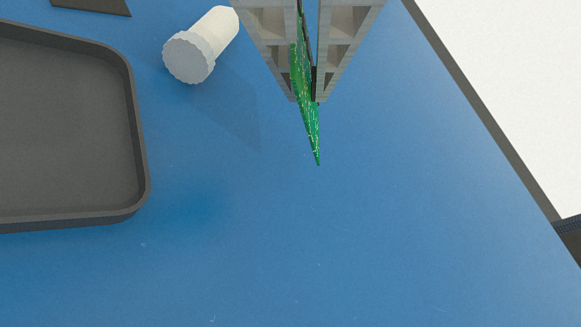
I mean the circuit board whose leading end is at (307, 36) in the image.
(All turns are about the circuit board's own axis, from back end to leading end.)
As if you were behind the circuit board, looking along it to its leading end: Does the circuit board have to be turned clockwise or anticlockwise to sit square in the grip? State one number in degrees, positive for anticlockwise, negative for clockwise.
-8
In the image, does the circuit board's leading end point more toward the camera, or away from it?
Away
